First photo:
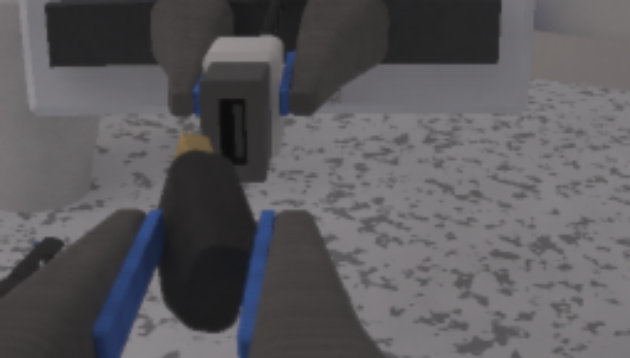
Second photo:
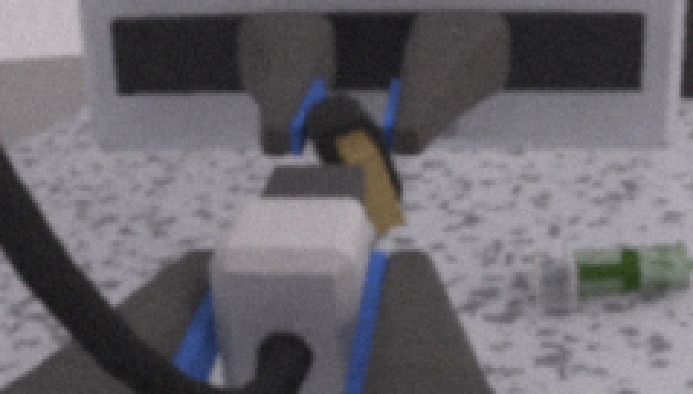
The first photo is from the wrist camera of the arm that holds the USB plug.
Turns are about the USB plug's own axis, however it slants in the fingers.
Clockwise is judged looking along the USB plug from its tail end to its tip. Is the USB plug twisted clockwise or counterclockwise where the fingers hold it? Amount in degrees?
clockwise, 20.1°
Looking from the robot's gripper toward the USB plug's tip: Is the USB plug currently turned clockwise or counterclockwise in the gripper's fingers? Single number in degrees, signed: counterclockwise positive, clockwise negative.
-20.1
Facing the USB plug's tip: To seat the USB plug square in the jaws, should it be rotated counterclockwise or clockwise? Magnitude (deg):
clockwise, 20.1°
